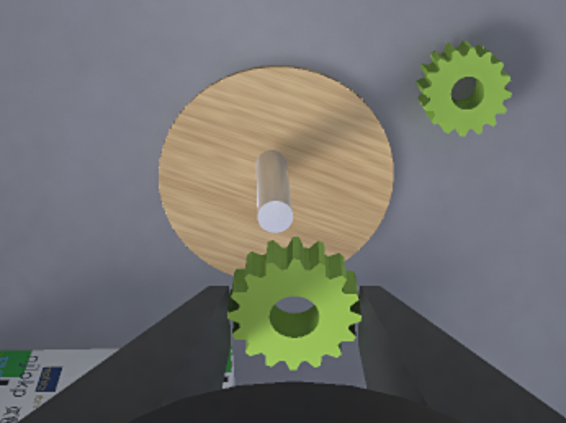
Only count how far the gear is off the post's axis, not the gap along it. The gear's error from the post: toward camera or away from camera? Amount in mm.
Toward camera, 2.3 mm.
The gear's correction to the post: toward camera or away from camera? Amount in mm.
Away from camera, 2.3 mm.
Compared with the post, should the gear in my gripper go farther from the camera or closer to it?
It should go farther from the camera.
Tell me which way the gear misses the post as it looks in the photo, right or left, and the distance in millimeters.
Right, 3.6 millimeters
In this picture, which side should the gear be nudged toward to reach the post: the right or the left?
It should be nudged toward the left.
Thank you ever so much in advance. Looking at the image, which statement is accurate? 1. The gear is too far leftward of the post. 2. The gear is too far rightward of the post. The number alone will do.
2
